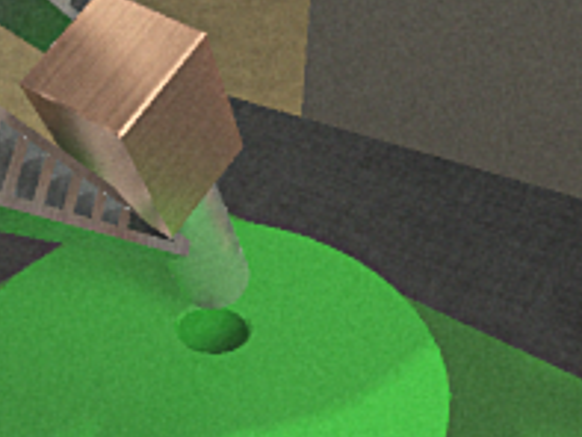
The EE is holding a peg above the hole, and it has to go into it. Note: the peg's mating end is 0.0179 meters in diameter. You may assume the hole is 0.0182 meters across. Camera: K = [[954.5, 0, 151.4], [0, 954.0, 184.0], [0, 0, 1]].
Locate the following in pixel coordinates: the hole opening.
(213, 326)
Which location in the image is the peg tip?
(214, 276)
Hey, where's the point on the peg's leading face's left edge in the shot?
(179, 278)
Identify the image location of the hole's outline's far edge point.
(213, 303)
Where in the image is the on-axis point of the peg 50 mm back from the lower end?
(165, 173)
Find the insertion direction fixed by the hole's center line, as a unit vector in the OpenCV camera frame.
[0.02, 0.83, 0.55]
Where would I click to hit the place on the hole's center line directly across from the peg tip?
(214, 276)
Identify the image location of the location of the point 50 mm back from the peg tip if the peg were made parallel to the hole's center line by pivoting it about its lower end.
(217, 99)
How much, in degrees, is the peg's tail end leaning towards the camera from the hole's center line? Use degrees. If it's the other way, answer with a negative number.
26
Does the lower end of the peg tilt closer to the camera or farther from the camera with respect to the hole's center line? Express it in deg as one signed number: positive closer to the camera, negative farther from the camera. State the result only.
-26
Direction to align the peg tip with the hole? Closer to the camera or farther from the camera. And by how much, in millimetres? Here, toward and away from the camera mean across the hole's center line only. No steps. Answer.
0 mm
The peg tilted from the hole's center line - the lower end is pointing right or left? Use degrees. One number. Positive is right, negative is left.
12
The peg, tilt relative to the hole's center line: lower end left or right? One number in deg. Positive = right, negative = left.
12
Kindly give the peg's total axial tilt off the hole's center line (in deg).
28°
